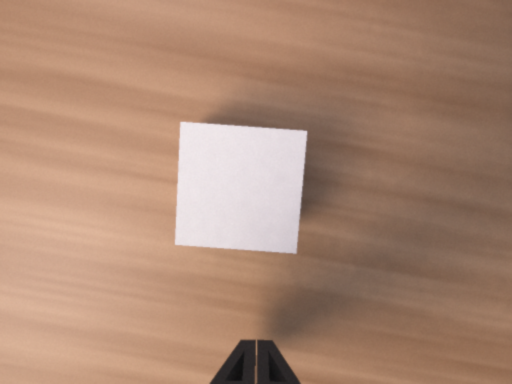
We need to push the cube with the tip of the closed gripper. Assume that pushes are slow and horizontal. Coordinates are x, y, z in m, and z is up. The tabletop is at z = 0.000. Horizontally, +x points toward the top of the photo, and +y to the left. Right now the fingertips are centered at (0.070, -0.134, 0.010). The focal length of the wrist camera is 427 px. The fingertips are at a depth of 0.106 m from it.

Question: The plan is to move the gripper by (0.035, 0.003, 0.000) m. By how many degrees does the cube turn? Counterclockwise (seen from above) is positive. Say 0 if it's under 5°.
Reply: 0

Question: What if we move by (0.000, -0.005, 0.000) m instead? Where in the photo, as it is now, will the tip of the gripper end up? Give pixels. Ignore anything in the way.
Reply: (274, 358)

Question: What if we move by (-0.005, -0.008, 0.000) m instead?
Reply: (290, 376)
